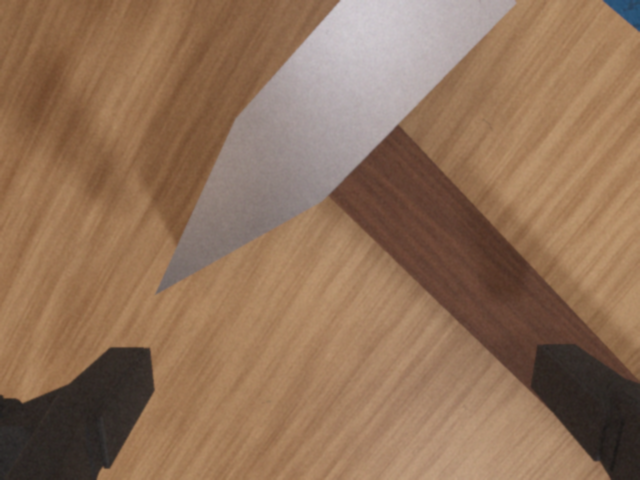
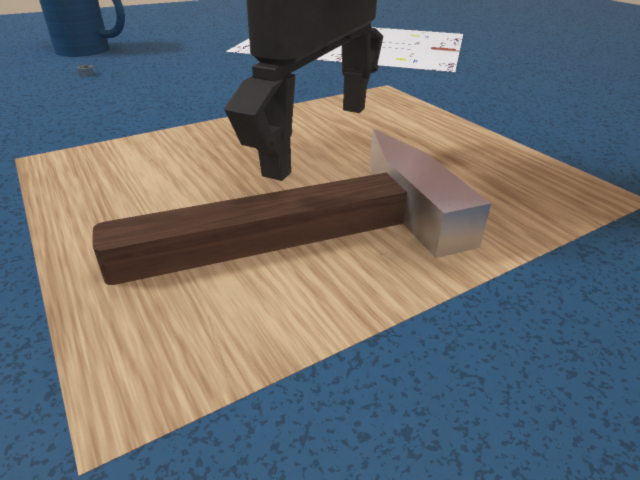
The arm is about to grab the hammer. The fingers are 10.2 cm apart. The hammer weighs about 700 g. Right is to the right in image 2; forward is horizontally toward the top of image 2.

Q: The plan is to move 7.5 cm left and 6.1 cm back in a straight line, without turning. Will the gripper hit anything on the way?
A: No.
